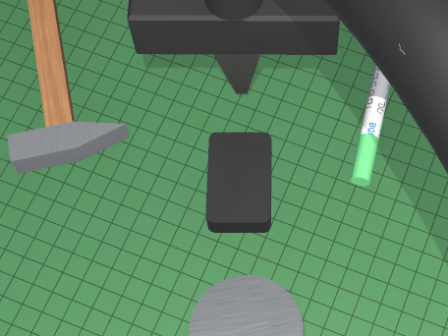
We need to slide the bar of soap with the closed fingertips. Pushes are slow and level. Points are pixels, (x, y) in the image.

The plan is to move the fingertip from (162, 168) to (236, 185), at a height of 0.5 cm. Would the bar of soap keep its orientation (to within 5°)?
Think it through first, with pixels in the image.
In the image, it goes mostly right.
The center of mass is at (239, 182).
The push's line passes through the center of mass.
Pushing right, through the center of mass, slides it with almost no turn.
Answer: Yes
